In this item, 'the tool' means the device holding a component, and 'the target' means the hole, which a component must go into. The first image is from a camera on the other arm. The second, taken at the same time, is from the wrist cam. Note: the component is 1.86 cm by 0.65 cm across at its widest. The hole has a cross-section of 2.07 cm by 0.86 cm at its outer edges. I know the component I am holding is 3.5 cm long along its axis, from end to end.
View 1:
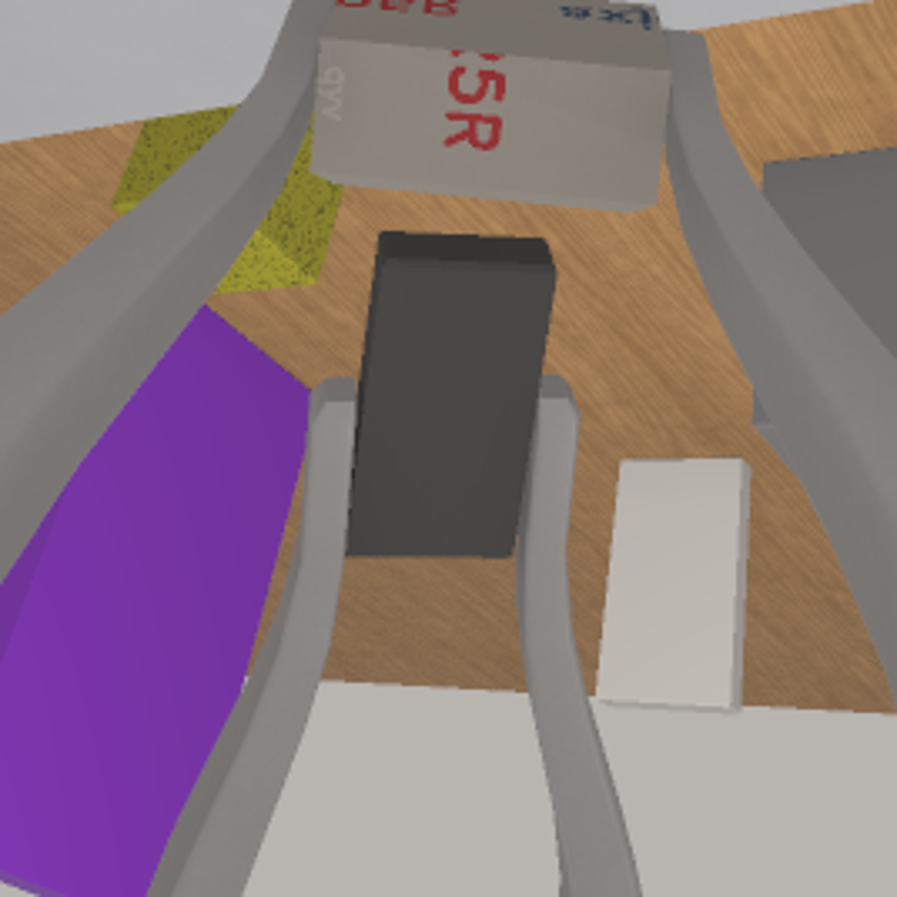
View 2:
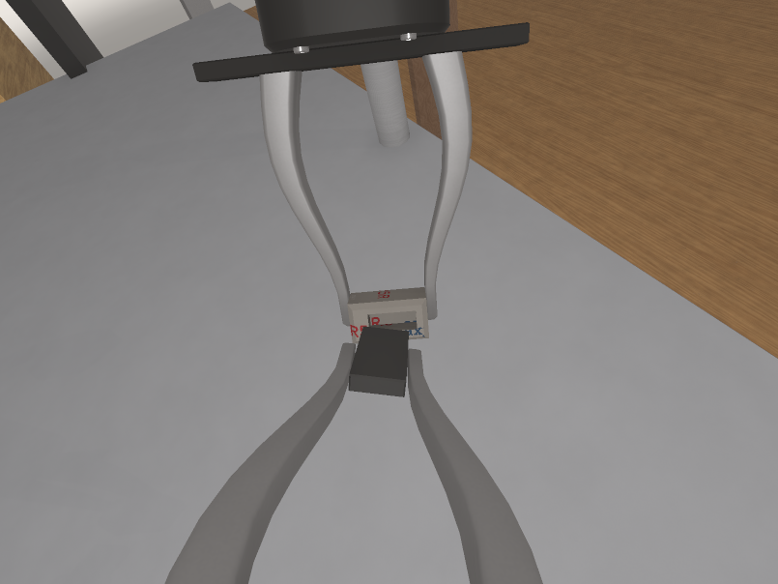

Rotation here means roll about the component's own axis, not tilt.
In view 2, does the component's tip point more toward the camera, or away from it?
Away
